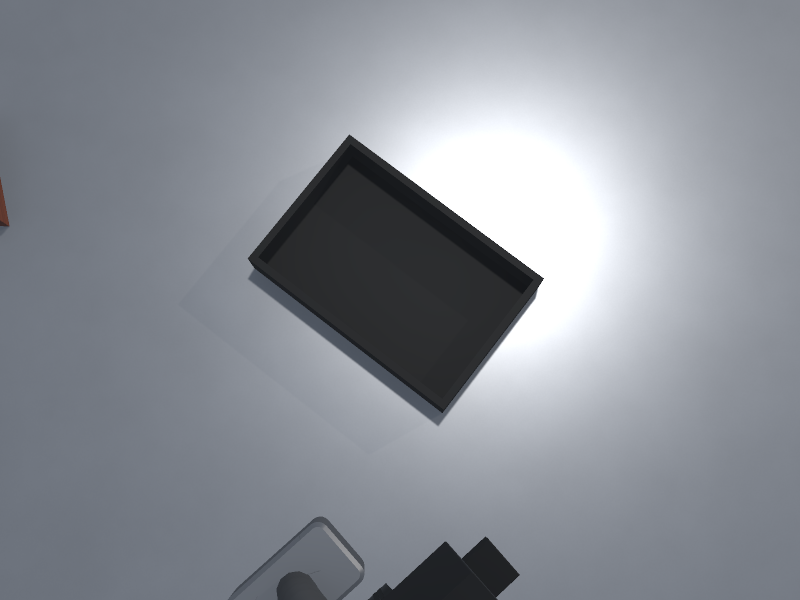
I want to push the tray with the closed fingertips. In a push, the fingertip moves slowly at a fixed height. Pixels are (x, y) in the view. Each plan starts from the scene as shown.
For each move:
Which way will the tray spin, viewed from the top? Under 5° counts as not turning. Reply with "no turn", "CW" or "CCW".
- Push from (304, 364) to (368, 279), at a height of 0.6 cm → CW
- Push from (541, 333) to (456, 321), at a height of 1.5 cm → CW
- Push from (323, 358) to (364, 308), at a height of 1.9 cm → no turn
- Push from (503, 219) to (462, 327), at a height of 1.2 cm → CW
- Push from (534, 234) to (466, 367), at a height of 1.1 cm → CW
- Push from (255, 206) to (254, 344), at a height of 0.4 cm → CCW
